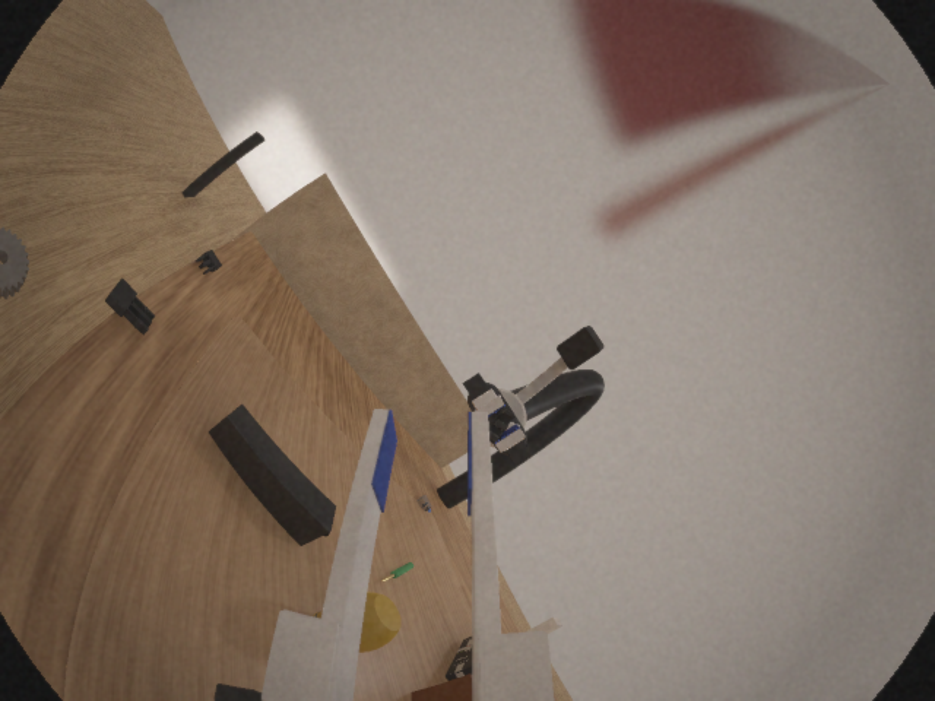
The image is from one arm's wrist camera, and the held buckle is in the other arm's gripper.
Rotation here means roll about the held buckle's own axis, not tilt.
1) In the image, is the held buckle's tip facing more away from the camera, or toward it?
toward
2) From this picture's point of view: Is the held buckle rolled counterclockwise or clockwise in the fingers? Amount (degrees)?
22° counterclockwise
